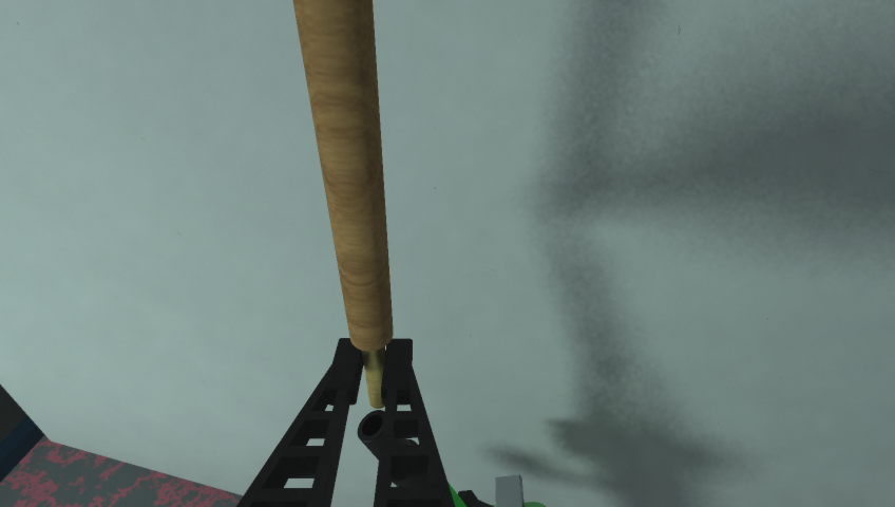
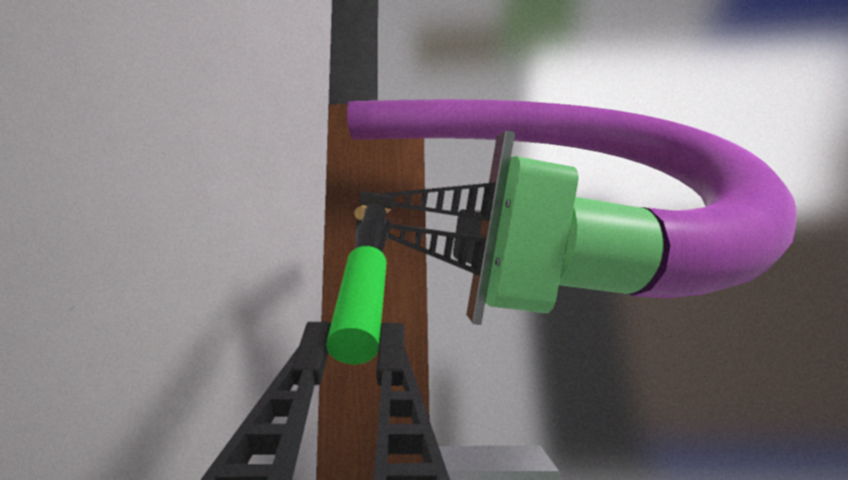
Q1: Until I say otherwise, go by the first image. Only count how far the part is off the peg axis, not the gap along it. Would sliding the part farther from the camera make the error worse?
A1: No

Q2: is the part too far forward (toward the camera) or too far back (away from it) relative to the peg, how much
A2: too far forward, 7.2 mm

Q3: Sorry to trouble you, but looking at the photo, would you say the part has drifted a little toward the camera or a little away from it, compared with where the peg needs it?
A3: toward

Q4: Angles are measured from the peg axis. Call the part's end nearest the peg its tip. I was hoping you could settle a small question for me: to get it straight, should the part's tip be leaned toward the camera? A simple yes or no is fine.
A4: Yes

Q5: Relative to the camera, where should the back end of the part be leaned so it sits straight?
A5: Away from the camera

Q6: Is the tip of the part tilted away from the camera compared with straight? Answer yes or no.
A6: yes

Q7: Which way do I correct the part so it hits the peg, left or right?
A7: right

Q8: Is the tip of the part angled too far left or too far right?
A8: Too far left
